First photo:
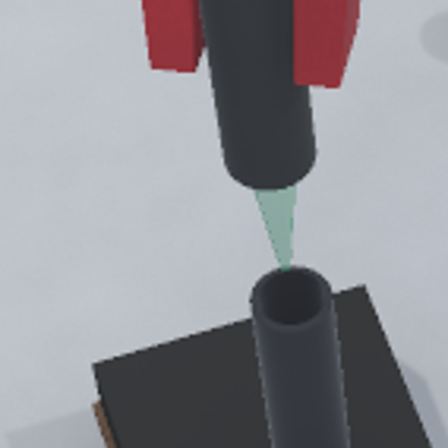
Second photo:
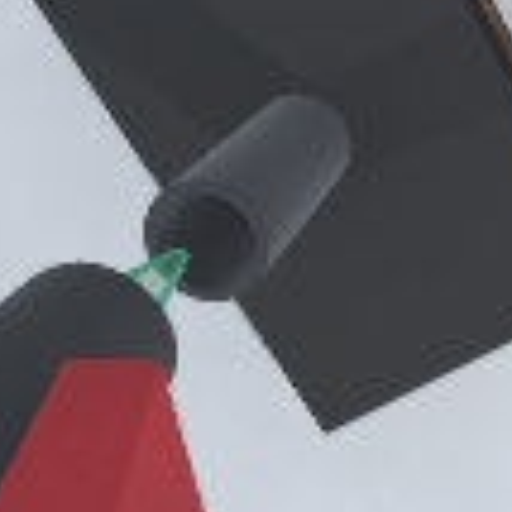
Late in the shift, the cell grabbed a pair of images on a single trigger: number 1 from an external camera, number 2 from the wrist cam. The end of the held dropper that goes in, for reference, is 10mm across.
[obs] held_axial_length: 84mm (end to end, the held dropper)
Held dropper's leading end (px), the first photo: (285, 267)
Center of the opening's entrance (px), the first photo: (291, 297)
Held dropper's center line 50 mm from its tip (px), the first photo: (261, 93)
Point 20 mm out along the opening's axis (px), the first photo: (282, 233)
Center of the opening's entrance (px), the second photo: (205, 243)
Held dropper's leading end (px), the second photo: (180, 255)
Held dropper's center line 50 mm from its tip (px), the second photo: (35, 400)
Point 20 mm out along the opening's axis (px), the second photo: (162, 287)
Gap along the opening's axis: 11 mm
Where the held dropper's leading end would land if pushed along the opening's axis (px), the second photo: (203, 232)
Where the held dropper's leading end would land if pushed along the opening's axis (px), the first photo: (290, 303)
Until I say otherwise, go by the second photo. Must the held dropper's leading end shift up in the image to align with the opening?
No
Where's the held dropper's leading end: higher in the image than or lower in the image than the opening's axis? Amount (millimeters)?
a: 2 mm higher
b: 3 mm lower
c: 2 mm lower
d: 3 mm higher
a
